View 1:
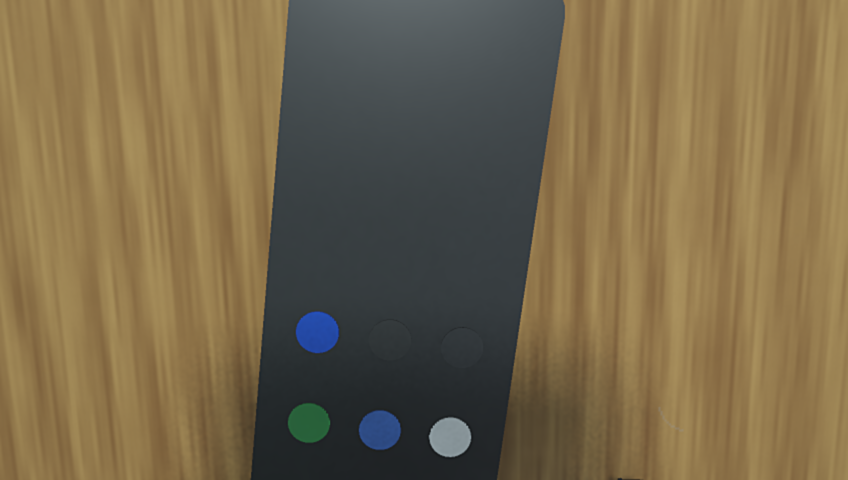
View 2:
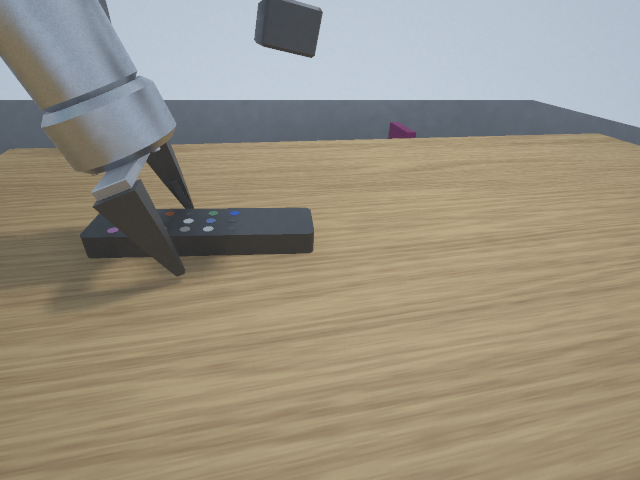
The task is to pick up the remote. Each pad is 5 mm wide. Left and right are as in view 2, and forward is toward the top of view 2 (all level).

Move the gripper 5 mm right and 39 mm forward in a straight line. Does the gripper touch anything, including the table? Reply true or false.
true
